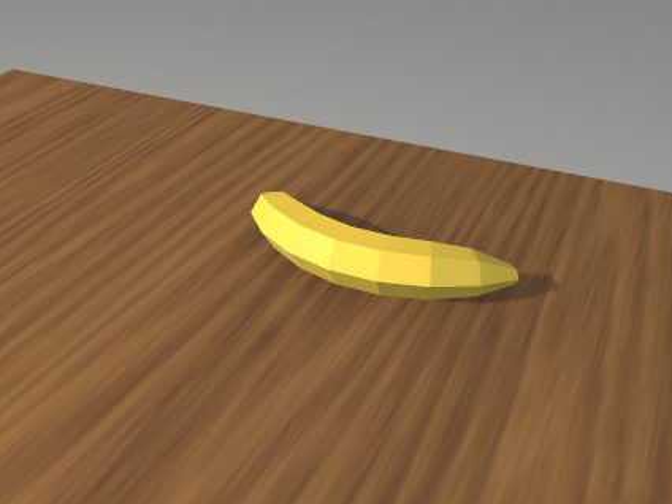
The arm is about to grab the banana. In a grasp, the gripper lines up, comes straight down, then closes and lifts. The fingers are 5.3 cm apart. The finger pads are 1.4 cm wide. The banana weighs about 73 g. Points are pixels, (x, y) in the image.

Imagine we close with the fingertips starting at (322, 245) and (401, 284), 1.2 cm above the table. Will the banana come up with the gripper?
No
